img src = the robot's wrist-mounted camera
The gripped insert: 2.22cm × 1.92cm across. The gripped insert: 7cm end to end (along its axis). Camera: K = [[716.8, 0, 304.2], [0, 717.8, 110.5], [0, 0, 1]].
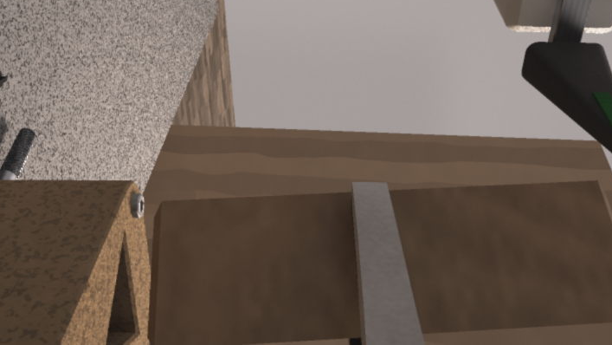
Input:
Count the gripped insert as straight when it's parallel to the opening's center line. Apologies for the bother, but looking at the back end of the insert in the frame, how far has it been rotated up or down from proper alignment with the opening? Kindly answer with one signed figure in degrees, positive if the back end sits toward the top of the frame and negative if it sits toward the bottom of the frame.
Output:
+4°

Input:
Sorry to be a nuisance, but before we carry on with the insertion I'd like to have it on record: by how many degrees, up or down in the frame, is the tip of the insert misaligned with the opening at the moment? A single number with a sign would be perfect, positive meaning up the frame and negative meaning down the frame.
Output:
-4°

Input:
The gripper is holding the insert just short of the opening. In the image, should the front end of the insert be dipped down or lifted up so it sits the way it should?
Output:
up

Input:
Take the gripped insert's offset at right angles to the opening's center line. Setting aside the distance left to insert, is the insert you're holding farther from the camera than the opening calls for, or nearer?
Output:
Nearer

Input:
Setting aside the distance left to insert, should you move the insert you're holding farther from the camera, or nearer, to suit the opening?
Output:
Farther

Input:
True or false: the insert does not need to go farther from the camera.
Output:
False

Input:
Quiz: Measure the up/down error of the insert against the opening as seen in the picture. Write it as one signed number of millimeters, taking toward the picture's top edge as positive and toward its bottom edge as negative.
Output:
+3 mm

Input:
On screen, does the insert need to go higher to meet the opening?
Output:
No

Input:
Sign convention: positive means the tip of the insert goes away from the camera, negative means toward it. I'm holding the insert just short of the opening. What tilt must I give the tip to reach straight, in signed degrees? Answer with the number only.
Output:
4

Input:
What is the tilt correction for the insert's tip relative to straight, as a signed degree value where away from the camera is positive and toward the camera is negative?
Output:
+4°
